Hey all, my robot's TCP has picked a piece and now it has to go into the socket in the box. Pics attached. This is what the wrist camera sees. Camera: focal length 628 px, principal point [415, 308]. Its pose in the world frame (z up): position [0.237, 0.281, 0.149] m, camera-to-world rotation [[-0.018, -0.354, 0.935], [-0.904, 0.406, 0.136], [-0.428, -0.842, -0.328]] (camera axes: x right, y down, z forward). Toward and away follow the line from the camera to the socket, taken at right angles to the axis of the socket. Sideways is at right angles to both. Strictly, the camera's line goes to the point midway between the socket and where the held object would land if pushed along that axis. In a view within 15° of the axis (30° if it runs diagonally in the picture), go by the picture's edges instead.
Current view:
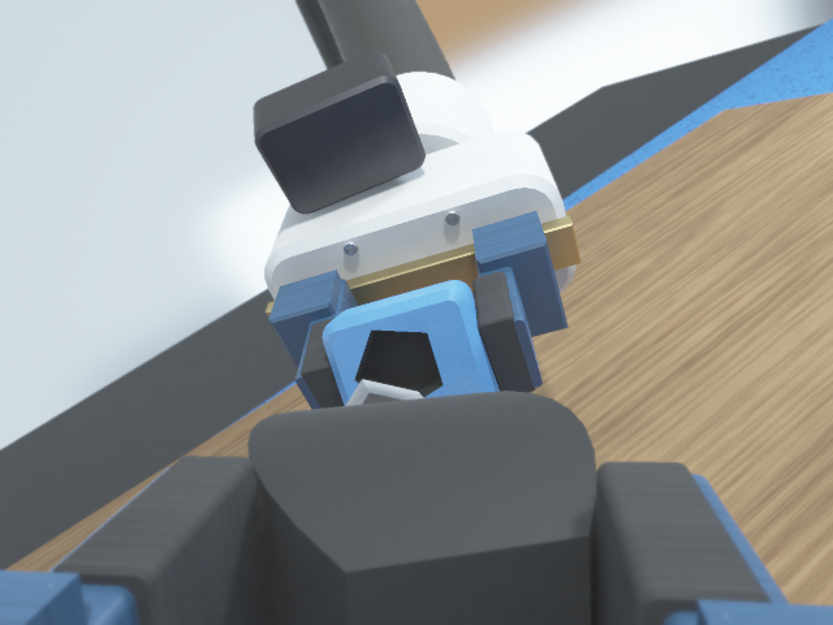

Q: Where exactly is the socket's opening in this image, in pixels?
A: [398, 368]
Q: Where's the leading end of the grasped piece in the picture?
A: [379, 422]
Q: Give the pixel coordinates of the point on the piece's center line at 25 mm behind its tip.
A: [399, 463]
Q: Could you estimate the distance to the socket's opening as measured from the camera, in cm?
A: 15.8 cm
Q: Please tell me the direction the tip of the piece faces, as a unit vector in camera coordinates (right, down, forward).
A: [-0.19, -0.09, 0.98]
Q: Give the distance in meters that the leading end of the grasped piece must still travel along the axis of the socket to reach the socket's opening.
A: 0.029 m
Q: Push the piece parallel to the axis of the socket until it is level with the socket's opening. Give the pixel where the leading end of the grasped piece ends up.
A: [402, 378]
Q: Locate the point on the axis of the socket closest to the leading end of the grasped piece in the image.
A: [375, 410]
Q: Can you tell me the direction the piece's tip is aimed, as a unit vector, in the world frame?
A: [0.95, 0.27, -0.16]
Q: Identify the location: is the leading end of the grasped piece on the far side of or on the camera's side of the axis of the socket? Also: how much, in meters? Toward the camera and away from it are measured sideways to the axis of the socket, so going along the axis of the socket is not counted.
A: 0.002 m to the far side
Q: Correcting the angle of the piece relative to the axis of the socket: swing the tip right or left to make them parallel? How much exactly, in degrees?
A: 14 degrees right
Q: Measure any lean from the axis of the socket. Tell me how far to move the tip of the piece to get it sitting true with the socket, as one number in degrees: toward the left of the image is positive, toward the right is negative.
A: -14°
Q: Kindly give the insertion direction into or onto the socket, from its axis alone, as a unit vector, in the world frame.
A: [0.98, -0.07, -0.20]
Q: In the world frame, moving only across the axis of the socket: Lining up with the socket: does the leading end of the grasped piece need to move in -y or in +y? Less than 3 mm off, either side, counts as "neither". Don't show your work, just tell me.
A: neither
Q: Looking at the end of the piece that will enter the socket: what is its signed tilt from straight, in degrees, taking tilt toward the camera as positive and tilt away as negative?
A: -14°
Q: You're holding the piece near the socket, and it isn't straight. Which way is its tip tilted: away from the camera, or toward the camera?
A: away
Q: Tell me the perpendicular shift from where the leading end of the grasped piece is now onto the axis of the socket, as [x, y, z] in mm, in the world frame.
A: [0.5, -0.4, 2.7]
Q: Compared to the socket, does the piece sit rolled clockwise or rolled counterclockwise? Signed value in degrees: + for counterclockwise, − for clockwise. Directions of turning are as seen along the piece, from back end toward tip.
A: -14
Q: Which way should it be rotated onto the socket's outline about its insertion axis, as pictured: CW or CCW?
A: CCW
